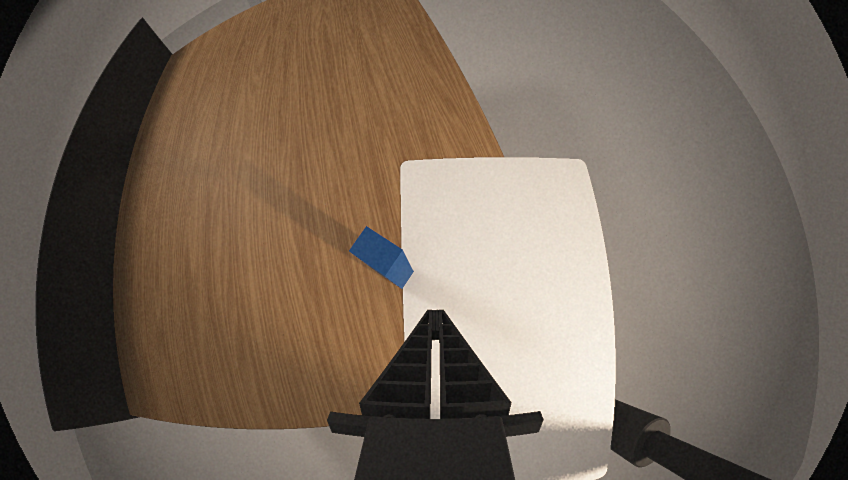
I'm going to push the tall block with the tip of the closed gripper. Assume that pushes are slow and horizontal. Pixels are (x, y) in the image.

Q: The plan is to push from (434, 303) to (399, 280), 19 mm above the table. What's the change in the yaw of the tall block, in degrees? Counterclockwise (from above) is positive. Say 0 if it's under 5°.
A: -12
